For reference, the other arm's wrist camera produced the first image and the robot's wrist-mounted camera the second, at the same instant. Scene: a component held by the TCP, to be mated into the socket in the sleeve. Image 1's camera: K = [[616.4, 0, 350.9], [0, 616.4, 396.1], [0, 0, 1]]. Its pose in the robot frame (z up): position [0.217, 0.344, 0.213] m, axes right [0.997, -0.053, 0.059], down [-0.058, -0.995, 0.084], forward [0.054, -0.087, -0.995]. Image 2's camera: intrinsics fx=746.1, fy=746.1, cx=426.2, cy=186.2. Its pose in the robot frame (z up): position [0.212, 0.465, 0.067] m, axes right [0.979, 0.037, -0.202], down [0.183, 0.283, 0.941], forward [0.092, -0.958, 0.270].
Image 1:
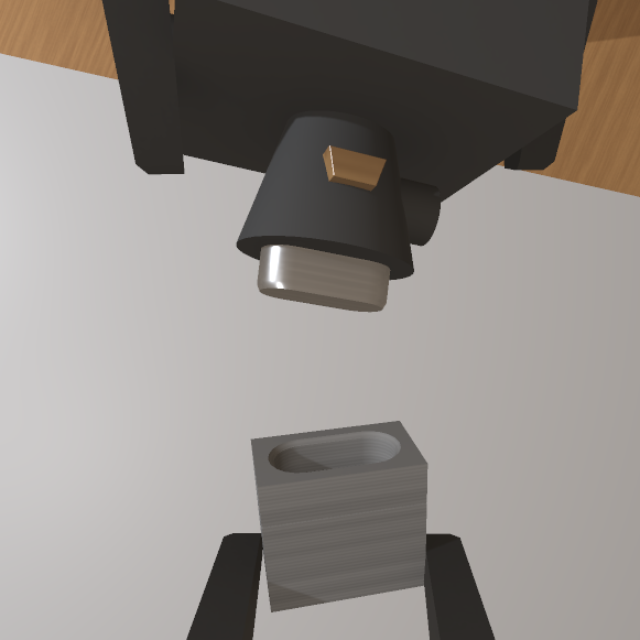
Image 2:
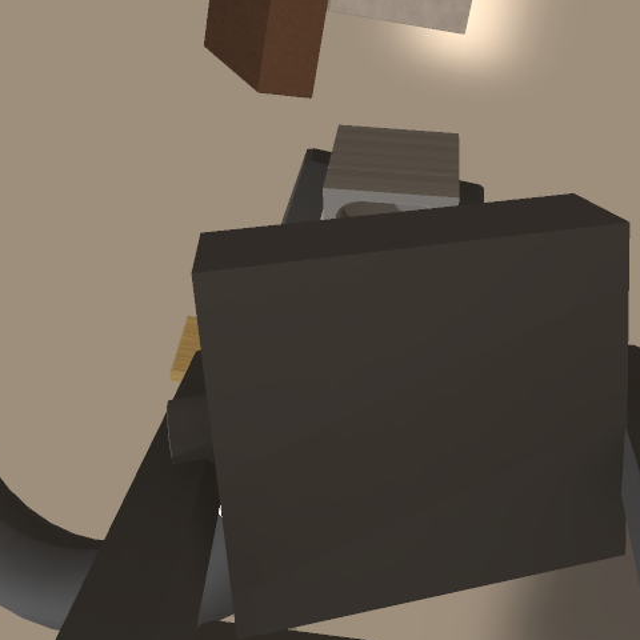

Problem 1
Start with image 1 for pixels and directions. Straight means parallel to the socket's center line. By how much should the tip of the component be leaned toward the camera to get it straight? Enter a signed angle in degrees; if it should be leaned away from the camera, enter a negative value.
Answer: -26°
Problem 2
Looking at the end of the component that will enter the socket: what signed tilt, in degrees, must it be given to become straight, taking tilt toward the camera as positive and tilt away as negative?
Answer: -26°
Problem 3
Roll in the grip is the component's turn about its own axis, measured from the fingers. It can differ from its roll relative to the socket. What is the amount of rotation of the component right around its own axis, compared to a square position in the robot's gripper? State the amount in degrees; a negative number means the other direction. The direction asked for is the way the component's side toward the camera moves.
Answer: 3
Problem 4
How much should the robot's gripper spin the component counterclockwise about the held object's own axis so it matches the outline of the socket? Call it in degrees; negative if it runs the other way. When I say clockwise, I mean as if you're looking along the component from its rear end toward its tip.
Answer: -4
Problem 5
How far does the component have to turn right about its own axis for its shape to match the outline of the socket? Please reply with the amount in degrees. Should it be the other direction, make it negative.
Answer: -4
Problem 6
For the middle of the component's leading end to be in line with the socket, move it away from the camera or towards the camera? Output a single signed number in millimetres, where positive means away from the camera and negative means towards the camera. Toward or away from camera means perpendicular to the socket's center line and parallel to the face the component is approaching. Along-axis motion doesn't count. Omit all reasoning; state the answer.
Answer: -2
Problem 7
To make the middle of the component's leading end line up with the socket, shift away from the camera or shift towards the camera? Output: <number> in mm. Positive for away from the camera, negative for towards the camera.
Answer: -2
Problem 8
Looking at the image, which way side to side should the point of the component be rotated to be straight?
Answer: Right
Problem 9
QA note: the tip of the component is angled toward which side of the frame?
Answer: Left
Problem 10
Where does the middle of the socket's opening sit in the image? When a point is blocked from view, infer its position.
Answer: (335, 450)
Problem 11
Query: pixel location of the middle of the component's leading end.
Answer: (322, 300)
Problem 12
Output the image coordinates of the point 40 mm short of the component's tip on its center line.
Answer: (353, 36)
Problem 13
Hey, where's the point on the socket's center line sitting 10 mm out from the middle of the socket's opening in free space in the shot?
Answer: (332, 393)
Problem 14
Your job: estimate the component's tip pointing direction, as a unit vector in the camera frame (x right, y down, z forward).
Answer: [-0.11, 0.99, -0.03]
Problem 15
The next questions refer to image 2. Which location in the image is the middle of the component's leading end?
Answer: (376, 305)
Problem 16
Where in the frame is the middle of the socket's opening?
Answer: (389, 224)
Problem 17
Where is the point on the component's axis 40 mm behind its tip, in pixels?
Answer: (432, 427)
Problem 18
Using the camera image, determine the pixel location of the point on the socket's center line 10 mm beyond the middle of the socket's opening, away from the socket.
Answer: (385, 258)
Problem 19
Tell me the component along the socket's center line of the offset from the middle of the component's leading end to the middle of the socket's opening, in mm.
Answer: 24 mm
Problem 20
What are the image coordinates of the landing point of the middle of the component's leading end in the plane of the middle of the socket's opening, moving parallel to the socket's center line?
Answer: (387, 217)
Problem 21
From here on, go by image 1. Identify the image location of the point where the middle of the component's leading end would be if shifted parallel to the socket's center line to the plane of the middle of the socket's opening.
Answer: (329, 445)
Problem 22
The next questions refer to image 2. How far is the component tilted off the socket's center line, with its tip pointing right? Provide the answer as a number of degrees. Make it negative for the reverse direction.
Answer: -12
